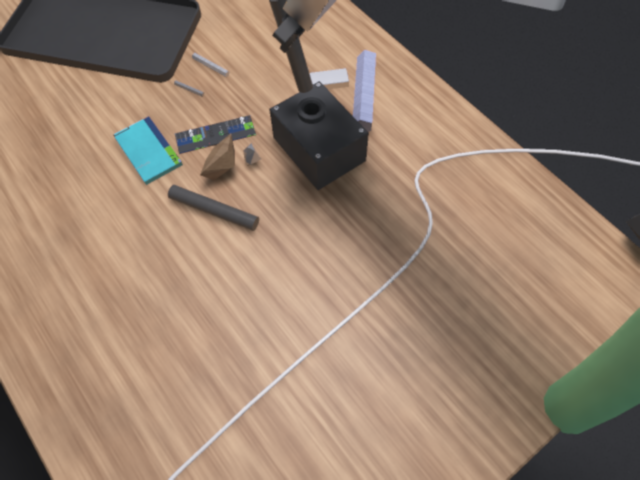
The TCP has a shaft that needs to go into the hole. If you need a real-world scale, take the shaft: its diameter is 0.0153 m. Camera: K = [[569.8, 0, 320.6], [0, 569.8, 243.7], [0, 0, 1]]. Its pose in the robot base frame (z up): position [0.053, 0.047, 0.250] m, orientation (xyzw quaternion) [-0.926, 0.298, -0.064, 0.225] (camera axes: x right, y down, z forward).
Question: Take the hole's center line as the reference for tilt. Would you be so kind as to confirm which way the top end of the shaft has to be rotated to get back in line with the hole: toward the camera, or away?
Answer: Toward
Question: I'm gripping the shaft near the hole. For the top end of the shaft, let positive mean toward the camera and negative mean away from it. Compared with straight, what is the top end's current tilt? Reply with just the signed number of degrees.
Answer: -9.5
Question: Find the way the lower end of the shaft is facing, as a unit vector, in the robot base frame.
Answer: [0.08, -0.24, -0.97]
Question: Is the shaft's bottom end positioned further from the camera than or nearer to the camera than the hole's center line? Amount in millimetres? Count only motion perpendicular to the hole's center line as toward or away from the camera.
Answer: 3 mm further
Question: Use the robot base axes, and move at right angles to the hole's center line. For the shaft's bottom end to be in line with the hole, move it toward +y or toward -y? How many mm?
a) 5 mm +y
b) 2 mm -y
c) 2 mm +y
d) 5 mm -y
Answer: d
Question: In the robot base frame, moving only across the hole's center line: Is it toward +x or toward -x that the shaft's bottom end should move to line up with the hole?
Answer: +x
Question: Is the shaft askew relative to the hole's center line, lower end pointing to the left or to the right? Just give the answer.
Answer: right
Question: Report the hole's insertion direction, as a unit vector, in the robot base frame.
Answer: [0.00, 0.00, -1.00]
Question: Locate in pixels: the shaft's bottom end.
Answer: (305, 87)
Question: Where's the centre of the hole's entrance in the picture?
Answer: (311, 107)
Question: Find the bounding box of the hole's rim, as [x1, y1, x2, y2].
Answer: [303, 101, 319, 114]
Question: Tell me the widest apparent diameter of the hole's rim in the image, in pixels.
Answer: 16
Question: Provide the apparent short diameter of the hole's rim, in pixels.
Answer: 13
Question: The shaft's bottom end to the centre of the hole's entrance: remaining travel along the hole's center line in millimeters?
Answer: 25 mm
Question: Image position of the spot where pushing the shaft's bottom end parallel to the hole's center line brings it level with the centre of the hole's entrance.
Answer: (306, 105)
